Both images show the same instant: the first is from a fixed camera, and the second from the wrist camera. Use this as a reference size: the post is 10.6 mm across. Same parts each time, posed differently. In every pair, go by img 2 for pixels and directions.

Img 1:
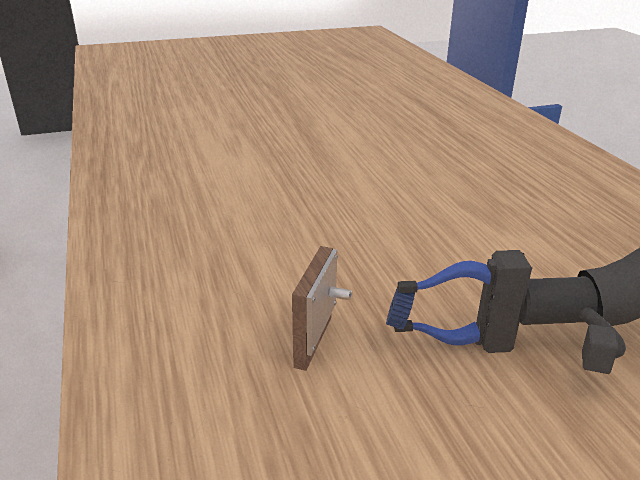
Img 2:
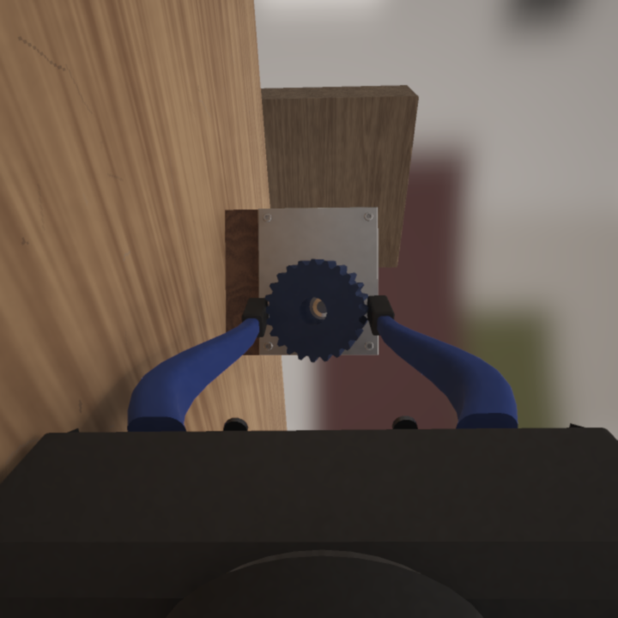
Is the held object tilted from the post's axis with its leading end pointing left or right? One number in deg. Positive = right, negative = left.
13
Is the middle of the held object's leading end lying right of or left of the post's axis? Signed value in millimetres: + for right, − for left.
-1.0

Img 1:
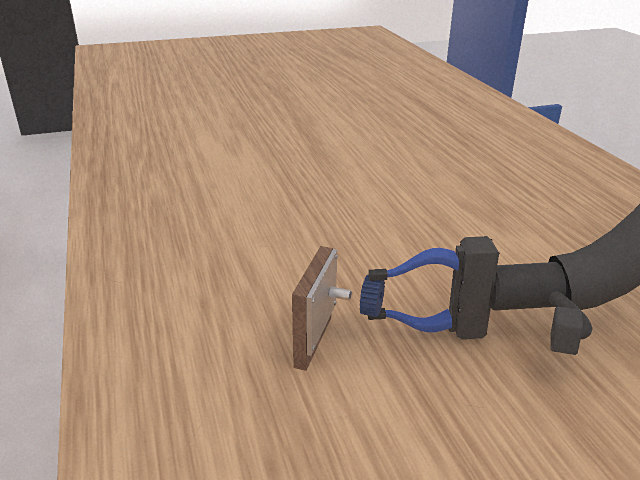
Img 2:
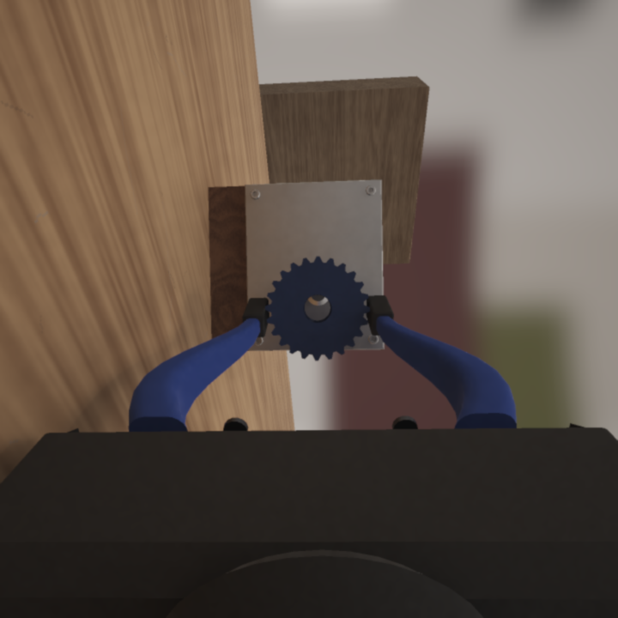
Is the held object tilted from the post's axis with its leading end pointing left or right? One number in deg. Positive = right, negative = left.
-2
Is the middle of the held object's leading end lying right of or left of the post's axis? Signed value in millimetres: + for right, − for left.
0.1

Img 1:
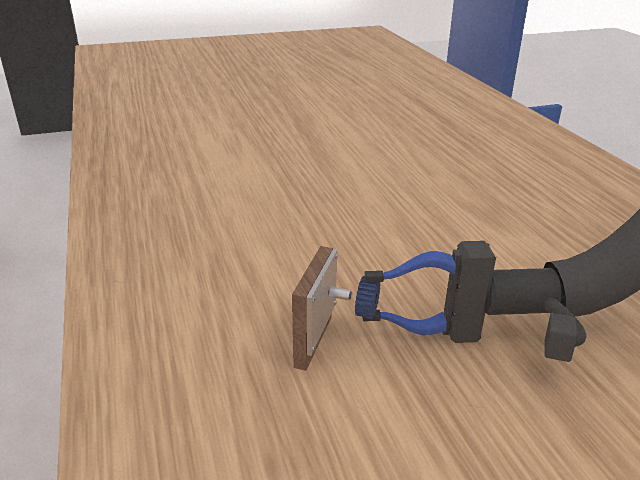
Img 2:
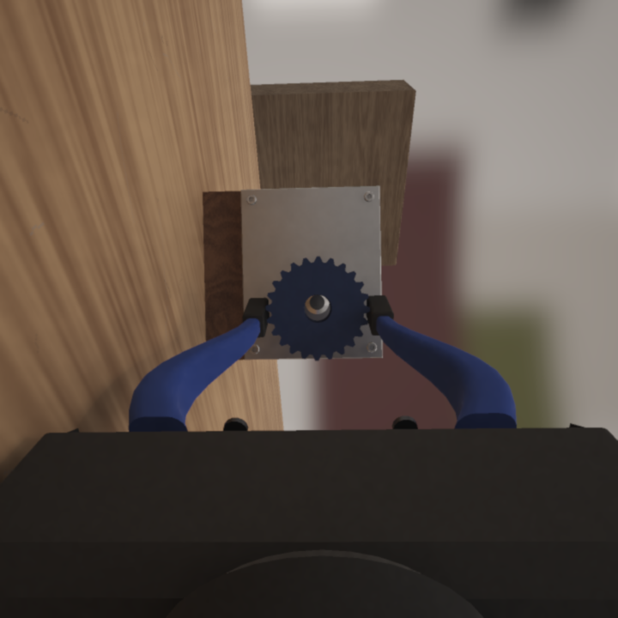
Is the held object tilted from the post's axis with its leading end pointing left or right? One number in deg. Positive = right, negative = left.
0
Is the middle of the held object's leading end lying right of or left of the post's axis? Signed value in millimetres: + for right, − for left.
0.0

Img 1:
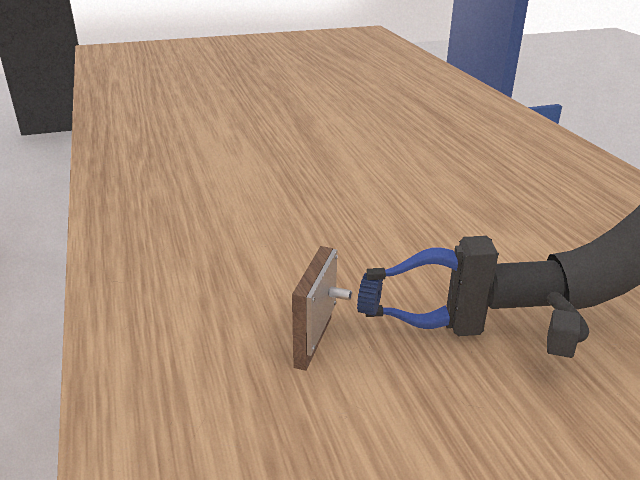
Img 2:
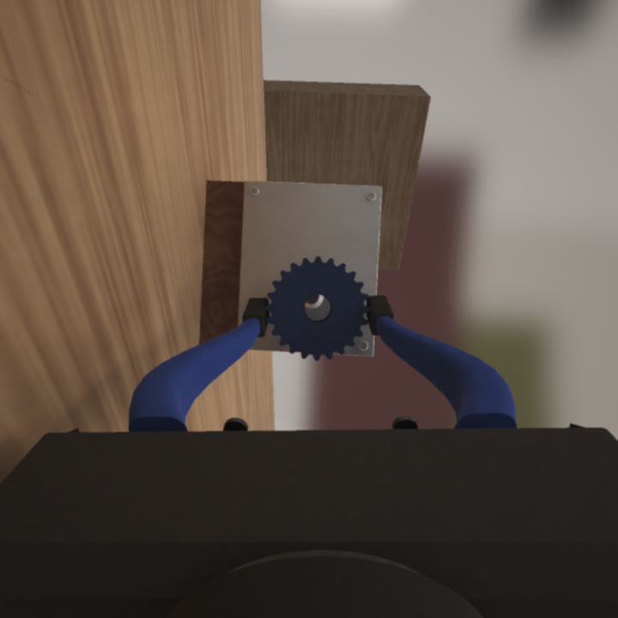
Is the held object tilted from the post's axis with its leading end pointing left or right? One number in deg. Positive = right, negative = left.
0
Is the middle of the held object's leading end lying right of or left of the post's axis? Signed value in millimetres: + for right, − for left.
2.6

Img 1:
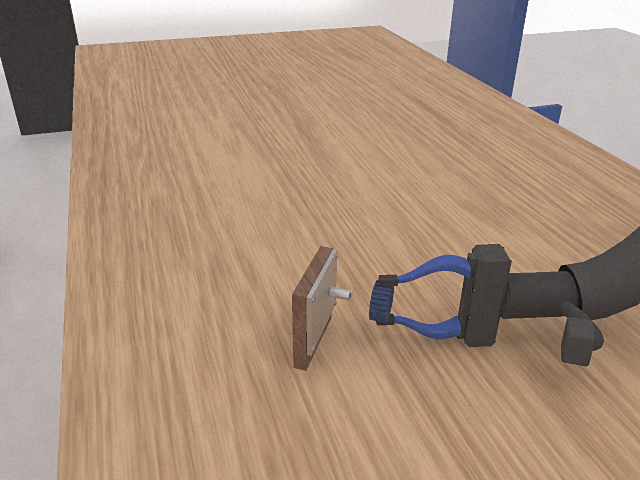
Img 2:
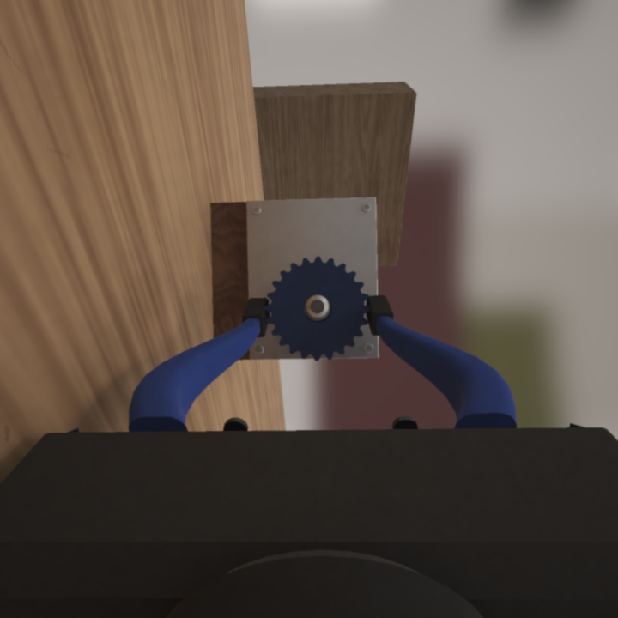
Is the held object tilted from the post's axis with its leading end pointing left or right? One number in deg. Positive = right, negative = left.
0
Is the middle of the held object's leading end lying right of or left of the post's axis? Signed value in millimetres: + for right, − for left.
0.0
